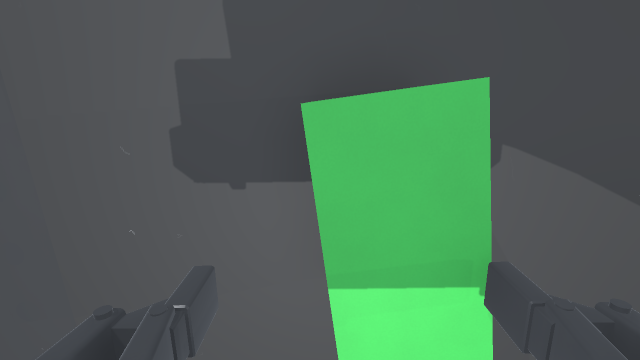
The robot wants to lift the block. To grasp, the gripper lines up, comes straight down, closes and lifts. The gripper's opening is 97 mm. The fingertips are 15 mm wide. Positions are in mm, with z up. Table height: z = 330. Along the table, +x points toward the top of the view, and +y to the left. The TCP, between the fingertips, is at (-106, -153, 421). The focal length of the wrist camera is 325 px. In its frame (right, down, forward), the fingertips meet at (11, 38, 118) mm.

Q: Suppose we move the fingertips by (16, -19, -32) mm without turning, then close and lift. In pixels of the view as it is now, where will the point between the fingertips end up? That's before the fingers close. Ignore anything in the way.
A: (387, 212)

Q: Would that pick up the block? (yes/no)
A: yes

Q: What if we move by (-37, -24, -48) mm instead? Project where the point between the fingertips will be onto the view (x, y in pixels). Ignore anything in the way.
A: (385, 298)

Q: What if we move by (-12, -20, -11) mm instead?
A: (397, 296)
